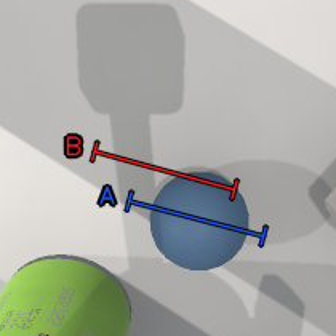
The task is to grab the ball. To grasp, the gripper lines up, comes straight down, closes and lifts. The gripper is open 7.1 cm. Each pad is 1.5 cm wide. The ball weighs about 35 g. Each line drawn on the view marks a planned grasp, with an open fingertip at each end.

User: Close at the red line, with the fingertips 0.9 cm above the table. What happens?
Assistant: A finger hits the ball on the way in.
